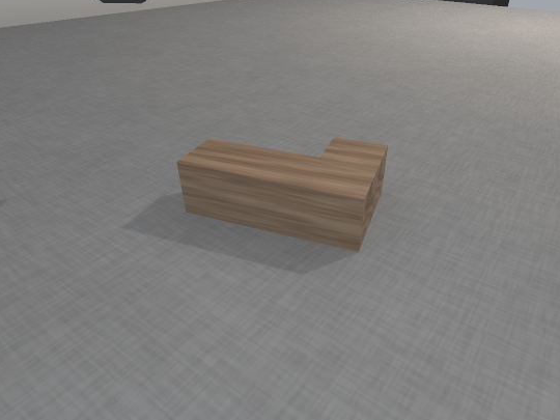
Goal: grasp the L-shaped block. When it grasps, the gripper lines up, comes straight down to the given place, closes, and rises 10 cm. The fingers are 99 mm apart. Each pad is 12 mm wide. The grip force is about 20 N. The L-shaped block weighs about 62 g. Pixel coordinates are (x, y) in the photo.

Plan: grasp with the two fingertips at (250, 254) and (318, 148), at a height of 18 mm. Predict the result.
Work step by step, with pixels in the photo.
Way in: clear.
The fingers overlap it by 11 mm from their tips.
Width at the pads: 29 mm
Once gripped, the pads press on it head-on.
Weight: about 62 g
Center of mass: (295, 187), 6 mm horizontally from the middle of where it's gripped
The pads can hold that.
Answer: It's held firmly, and lifts cleanly.
